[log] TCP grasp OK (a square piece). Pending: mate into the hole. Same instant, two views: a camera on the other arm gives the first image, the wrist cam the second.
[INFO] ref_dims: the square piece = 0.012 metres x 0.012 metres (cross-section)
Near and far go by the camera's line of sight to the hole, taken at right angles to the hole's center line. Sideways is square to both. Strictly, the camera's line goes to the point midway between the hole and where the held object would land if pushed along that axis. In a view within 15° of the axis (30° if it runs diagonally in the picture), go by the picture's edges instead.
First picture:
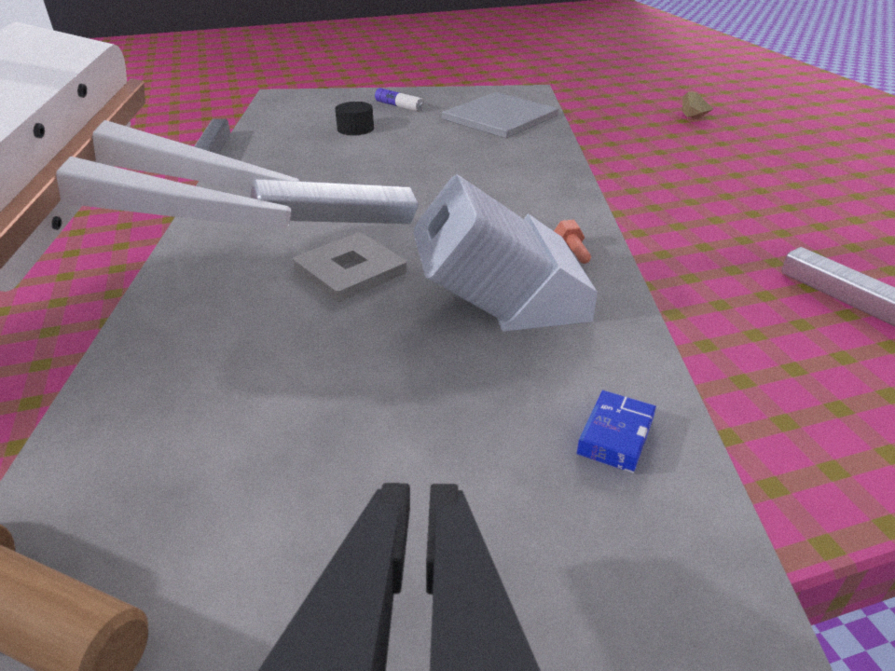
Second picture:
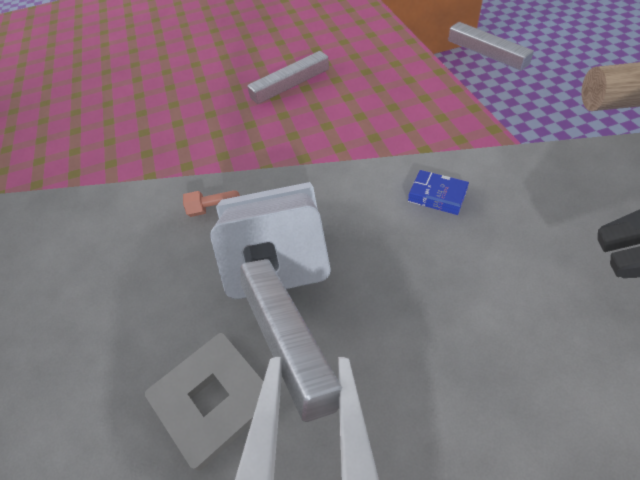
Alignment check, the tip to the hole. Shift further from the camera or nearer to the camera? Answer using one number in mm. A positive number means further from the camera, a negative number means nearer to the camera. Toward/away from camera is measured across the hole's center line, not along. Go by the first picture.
-2.5
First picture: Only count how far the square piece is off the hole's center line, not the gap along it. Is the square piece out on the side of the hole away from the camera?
Yes
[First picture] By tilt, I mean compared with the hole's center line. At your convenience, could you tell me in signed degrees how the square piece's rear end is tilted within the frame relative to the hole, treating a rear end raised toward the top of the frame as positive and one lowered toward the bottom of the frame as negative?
-26.3°
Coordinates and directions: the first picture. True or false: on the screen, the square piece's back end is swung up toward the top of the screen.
False
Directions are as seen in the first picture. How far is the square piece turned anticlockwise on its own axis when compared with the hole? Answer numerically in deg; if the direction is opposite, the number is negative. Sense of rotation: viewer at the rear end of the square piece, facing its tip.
-11.0
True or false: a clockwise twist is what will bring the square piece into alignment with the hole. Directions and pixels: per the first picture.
False
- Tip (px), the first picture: [411, 205]
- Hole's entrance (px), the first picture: [437, 221]
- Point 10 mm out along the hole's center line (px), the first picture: [419, 209]
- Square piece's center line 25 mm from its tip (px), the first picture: [355, 203]
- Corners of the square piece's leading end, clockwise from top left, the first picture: [411, 188], [418, 204], [411, 223], [404, 207]
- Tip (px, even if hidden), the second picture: [254, 272]
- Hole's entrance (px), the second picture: [261, 259]
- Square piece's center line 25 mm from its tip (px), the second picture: [275, 313]
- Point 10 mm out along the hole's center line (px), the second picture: [260, 266]
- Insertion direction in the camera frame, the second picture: [-0.10, -0.23, 0.97]
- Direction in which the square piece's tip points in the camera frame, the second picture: [-0.41, -0.52, 0.75]
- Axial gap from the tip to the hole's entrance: 13.0 mm
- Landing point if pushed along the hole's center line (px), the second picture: [256, 262]
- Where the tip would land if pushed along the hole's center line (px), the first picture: [435, 220]
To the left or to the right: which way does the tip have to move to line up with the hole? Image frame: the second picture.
Right
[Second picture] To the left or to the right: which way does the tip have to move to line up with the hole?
Right
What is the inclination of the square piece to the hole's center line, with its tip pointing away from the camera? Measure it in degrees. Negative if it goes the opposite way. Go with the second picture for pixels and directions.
-17.0
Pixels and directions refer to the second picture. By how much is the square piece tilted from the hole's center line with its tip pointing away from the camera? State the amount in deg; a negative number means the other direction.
-17.0
